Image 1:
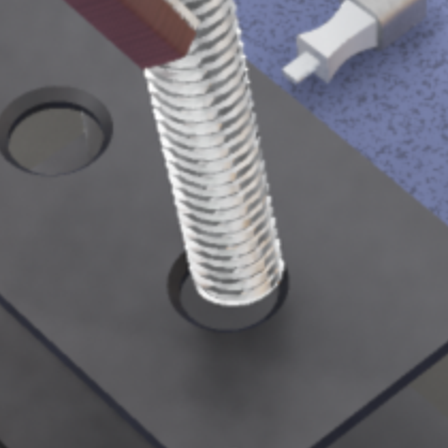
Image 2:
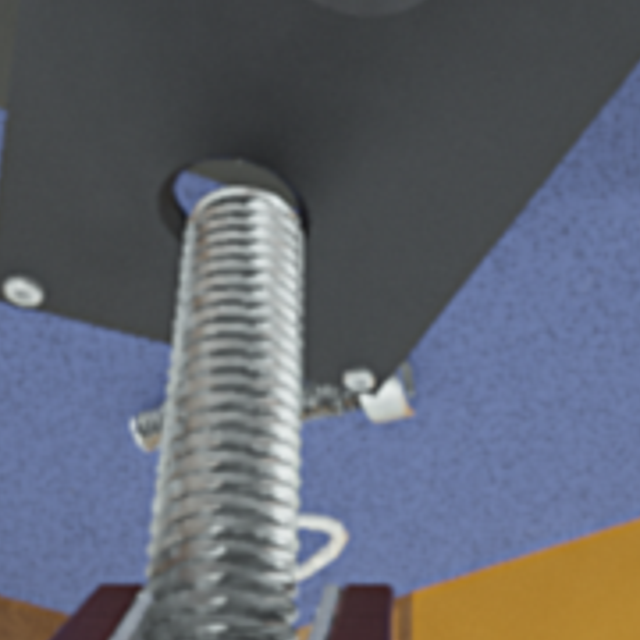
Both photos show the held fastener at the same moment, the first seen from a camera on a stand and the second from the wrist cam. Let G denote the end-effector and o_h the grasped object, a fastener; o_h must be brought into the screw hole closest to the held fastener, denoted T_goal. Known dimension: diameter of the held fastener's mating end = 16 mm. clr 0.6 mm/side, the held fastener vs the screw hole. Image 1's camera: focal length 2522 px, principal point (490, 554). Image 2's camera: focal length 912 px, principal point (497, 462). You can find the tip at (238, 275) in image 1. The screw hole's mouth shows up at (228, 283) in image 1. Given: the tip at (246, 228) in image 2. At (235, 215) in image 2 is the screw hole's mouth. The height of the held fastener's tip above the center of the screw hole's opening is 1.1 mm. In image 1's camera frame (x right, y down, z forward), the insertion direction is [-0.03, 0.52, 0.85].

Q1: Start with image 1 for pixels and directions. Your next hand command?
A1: Swing the fastener's rear end 4° right and 6° closer to the camera, pivoting on its tip. Move the fastener 1.9 mm left and 0.6 mm closer to the camera. Then push it straight in.
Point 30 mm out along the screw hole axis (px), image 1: (216, 170)
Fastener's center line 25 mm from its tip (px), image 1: (217, 171)
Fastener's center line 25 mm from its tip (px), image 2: (238, 357)
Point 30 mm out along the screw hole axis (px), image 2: (213, 390)
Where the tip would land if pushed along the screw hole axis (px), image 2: (247, 223)
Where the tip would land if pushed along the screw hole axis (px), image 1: (239, 279)

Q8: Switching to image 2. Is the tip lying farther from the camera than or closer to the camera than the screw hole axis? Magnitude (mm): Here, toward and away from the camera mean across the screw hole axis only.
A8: 1.0 mm farther

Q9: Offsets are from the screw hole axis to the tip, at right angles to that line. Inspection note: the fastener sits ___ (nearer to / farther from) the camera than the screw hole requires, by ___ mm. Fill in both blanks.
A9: Farther from, 1.0 mm
